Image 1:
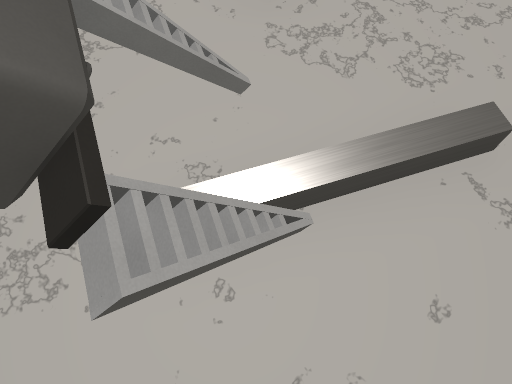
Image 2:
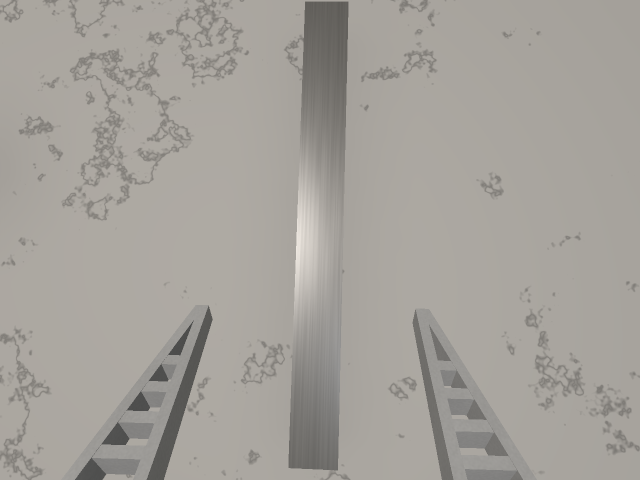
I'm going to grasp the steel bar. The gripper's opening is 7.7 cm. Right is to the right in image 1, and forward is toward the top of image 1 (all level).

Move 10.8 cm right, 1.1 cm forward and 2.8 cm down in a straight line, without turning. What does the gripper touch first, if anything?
Nothing
